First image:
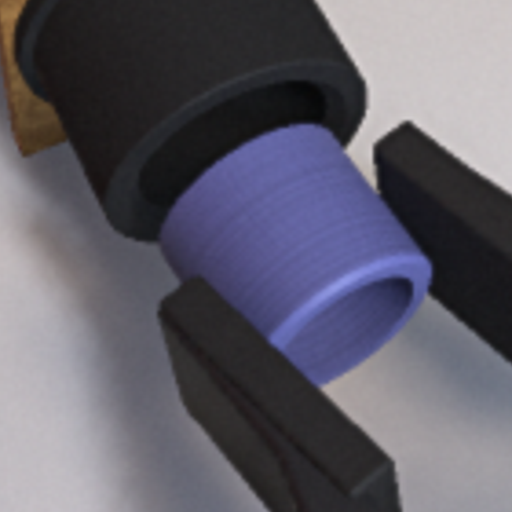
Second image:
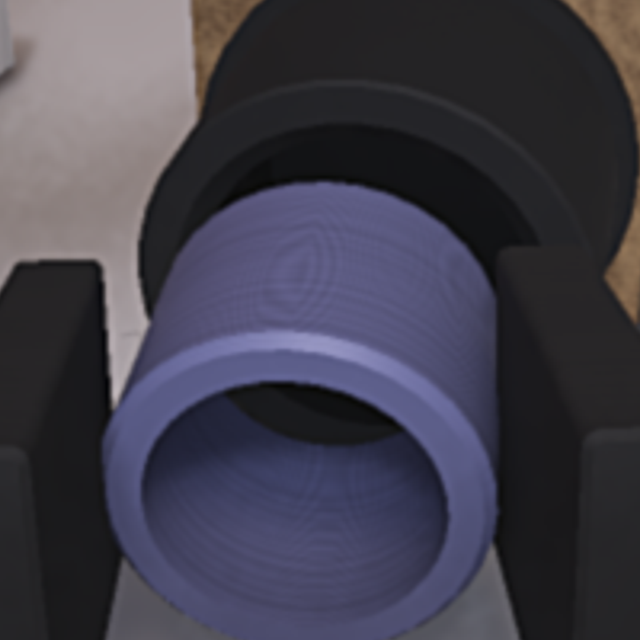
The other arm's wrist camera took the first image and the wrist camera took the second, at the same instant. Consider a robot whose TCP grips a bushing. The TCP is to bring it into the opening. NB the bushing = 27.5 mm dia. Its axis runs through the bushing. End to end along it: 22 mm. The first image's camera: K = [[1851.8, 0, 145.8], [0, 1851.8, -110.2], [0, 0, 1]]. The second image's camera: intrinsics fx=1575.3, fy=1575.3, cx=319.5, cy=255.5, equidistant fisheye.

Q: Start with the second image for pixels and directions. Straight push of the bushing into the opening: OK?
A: No. Tilt the bushing's tail end 6 degrees to the left and 3 degrees away from the viewer, pivoting on its leading end. Move the bushing 1.3 mm to the right and 0.7 mm toward the viewer. Then slide it straight in.
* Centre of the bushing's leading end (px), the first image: [248, 197]
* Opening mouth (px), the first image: [239, 157]
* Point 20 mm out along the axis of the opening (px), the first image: [307, 281]
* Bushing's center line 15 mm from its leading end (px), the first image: [311, 285]
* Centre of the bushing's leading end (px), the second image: [329, 338]
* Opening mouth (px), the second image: [361, 300]
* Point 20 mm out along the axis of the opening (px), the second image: [306, 442]
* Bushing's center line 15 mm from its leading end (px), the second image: [306, 447]
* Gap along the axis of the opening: 5.8 mm
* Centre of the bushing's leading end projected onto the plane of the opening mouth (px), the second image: [344, 301]
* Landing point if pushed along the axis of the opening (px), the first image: [230, 162]
